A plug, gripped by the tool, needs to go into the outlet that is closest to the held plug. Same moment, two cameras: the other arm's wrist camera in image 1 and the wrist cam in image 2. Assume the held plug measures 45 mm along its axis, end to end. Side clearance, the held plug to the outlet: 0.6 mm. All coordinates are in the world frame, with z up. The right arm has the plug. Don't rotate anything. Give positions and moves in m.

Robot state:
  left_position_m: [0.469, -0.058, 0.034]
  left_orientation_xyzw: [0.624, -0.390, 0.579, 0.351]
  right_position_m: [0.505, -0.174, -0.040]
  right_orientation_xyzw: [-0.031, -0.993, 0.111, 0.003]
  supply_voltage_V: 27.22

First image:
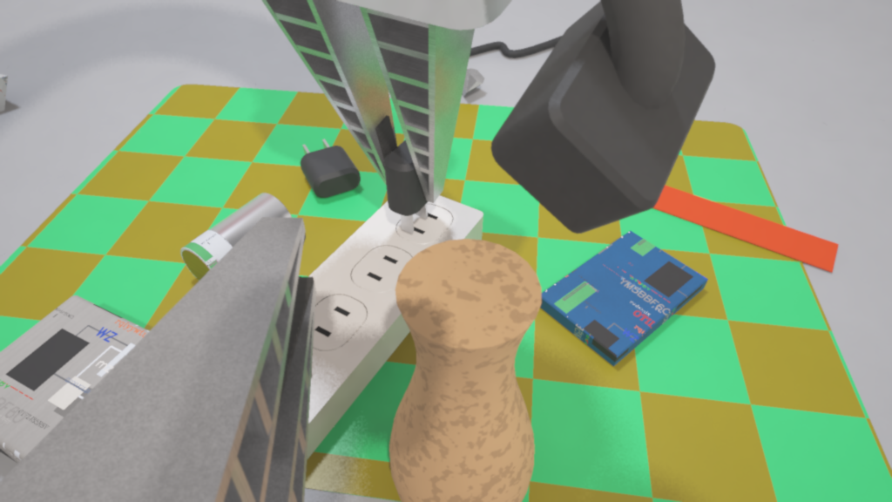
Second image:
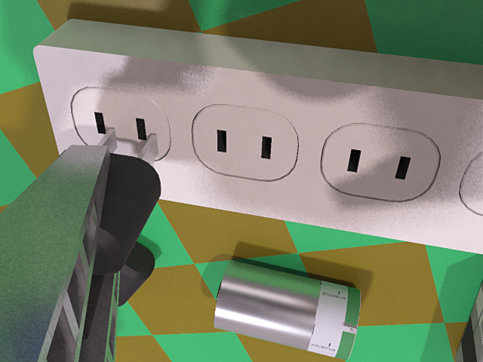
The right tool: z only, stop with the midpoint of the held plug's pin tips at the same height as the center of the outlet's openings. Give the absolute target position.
[0.505, -0.174, -0.042]

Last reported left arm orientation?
[0.624, -0.390, 0.579, 0.351]
